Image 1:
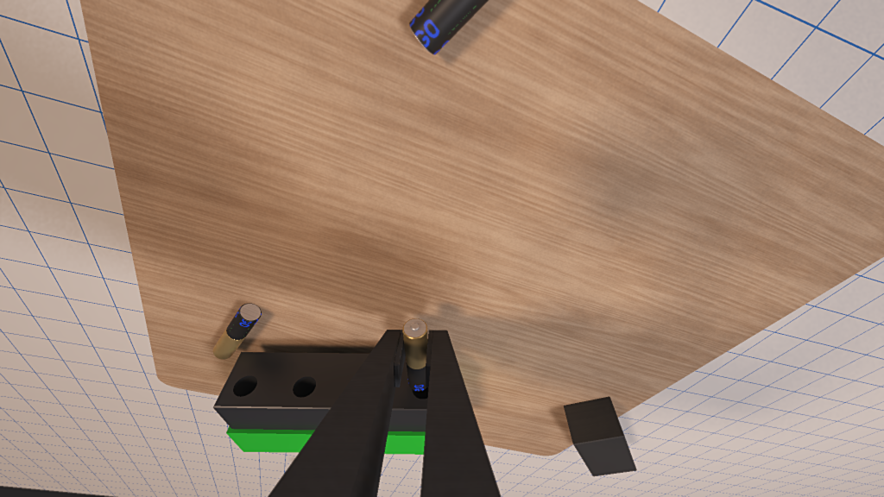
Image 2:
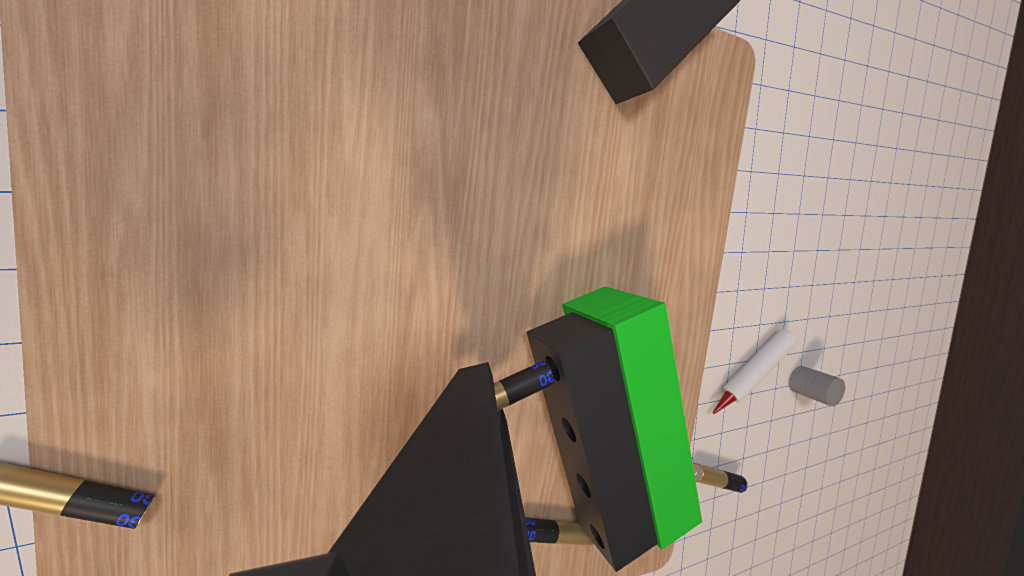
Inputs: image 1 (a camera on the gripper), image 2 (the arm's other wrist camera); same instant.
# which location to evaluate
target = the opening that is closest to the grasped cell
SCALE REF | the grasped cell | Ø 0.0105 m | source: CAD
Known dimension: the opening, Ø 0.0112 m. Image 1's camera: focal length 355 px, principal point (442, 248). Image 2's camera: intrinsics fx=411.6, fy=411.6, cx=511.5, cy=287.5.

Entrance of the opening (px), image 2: (552, 368)
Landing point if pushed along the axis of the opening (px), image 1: (419, 383)
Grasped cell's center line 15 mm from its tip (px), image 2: (515, 387)
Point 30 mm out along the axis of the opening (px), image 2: (485, 400)
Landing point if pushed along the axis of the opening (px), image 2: (550, 371)
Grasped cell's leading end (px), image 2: (547, 372)
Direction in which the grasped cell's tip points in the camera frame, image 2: [0.89, -0.34, 0.31]
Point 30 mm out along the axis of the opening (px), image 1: (421, 354)
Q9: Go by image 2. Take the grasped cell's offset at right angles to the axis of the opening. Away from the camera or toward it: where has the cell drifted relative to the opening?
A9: Away from it
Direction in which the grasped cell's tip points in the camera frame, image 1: [-0.01, 0.76, 0.65]
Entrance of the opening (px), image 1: (423, 388)
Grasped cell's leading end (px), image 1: (418, 381)
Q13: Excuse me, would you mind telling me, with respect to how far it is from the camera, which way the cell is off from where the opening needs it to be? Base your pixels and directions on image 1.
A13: Too far from the camera
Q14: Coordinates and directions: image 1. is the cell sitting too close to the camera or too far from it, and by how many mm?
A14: too far from the camera, 3 mm
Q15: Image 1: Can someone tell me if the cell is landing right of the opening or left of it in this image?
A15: It's landing left of it.
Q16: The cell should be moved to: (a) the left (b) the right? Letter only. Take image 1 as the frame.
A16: b
